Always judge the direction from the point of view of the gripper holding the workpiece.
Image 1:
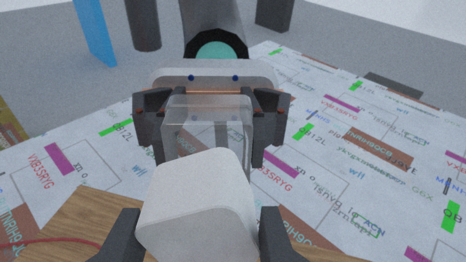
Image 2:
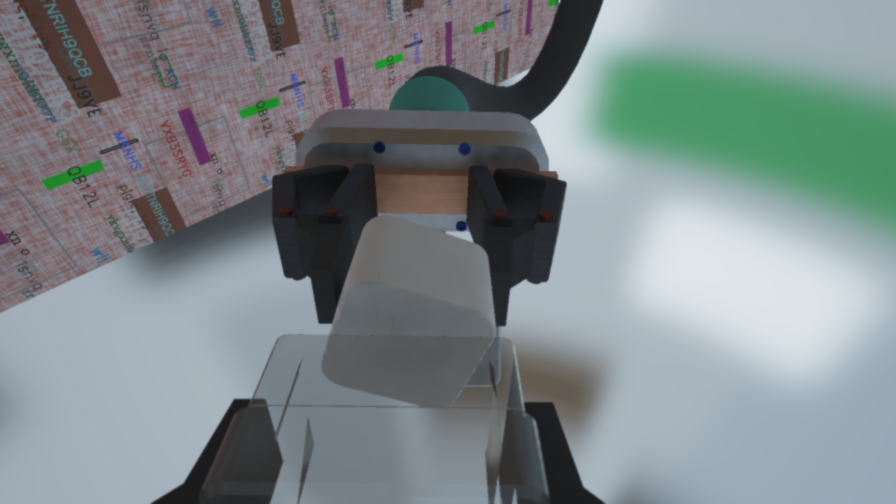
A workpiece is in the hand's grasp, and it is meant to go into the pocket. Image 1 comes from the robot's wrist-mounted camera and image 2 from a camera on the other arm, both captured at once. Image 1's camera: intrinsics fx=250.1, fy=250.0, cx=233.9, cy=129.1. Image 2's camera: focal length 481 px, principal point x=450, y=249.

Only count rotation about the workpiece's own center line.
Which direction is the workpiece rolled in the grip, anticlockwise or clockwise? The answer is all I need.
Anticlockwise
